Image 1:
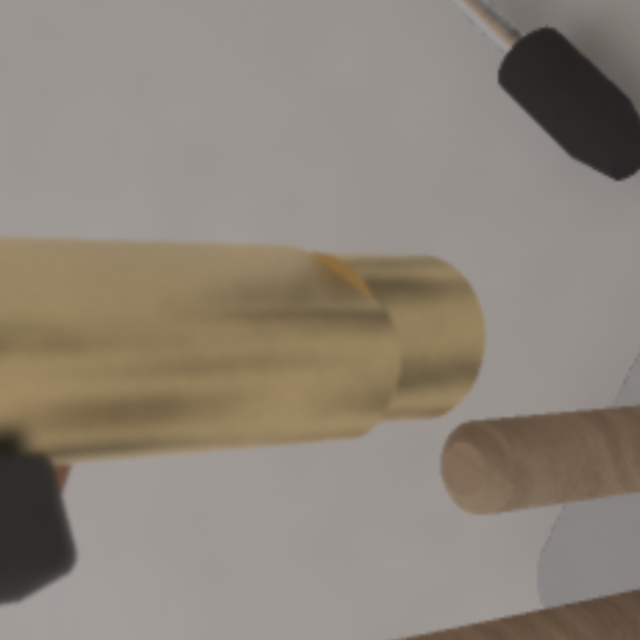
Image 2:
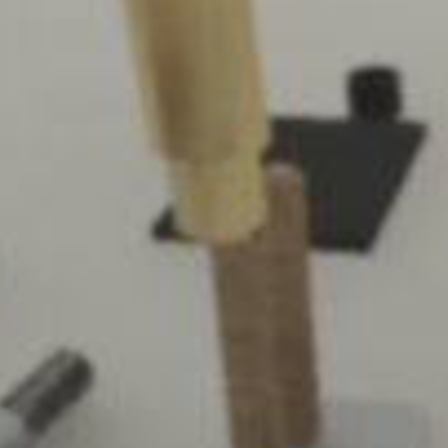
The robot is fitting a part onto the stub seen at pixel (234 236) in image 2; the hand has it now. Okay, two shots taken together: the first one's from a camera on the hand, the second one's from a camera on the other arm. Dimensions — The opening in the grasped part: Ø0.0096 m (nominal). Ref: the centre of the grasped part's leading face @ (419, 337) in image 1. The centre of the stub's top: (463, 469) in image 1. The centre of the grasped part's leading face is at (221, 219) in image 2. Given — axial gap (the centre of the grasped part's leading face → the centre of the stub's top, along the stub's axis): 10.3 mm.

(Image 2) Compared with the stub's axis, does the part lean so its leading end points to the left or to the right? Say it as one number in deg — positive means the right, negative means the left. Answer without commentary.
3
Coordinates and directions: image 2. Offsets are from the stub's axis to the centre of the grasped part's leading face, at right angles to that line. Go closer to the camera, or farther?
Farther.
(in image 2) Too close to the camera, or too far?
Too close.
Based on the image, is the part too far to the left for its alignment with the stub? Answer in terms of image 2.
Yes
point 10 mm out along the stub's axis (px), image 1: (392, 478)
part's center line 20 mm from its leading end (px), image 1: (263, 342)
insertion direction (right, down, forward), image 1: [0.80, -0.07, 0.60]
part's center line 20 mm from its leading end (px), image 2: (204, 108)
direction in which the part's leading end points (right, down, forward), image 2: [0.09, 0.91, 0.42]
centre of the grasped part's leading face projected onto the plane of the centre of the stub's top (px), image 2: (227, 274)
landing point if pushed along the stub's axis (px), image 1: (493, 334)
